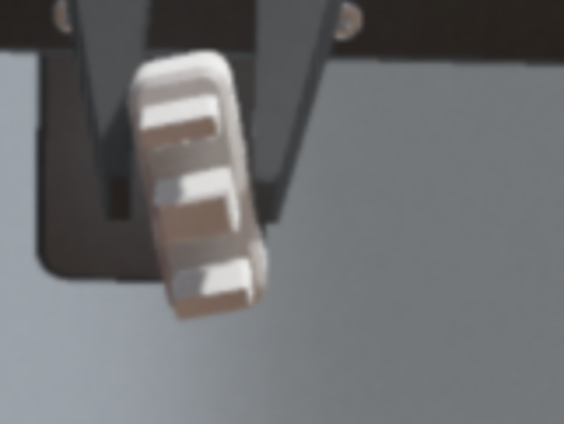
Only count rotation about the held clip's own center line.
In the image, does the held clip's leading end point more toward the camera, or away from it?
Toward
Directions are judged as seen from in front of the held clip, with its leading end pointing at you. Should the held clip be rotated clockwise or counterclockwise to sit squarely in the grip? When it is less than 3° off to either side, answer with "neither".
Clockwise
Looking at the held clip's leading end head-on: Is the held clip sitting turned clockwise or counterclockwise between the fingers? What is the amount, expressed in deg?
Counterclockwise, 13°
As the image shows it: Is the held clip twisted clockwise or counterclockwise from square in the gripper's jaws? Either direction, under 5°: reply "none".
Counterclockwise
